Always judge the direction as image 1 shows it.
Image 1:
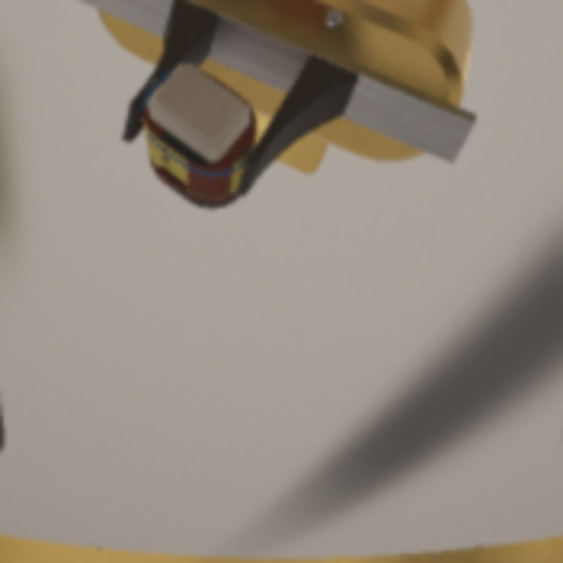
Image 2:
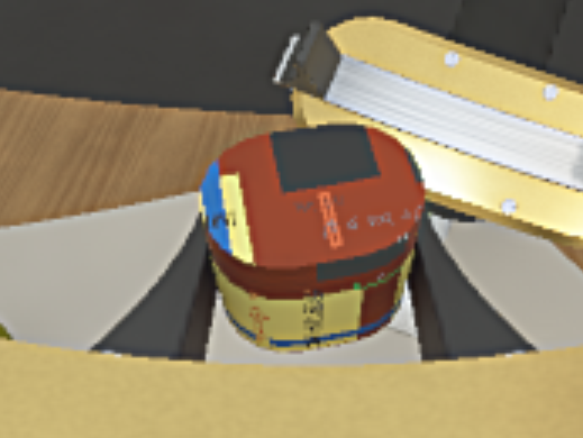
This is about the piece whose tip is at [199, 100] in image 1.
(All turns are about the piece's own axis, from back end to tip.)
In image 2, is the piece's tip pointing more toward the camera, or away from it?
away

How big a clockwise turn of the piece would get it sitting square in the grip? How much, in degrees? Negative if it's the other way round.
-12
